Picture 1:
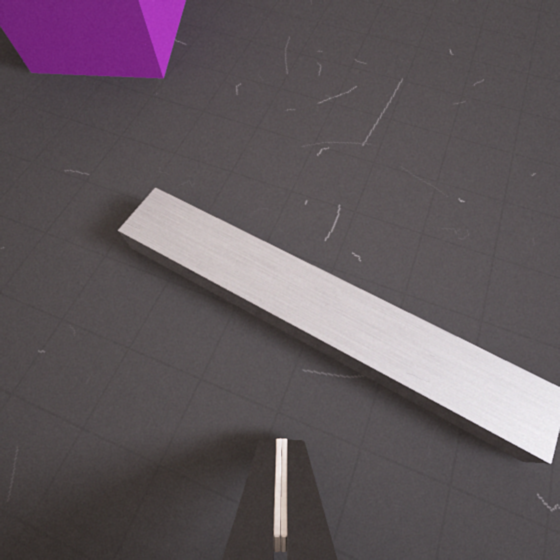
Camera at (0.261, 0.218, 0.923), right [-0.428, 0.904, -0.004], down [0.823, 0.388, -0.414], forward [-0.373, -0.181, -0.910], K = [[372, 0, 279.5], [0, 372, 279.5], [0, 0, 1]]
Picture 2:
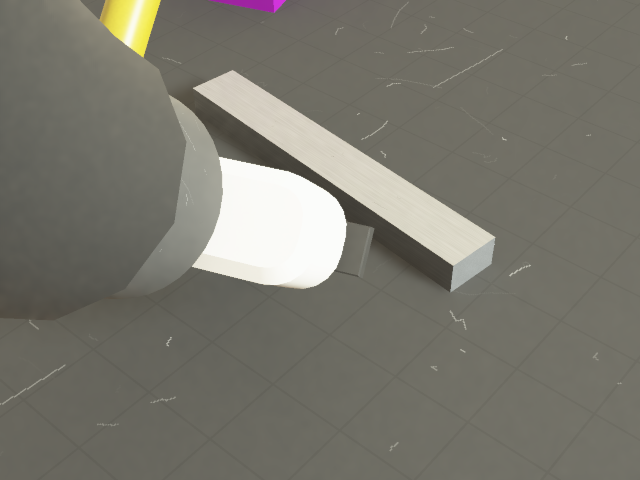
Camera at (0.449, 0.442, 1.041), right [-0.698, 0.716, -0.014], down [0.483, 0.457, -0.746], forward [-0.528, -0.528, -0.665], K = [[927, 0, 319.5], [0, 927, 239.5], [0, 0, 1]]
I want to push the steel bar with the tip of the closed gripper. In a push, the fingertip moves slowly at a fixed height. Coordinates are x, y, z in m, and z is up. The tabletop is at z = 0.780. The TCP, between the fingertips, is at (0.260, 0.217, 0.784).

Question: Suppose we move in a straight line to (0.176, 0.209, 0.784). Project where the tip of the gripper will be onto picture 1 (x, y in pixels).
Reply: (347, 244)

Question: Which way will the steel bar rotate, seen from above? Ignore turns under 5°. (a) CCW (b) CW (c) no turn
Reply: a
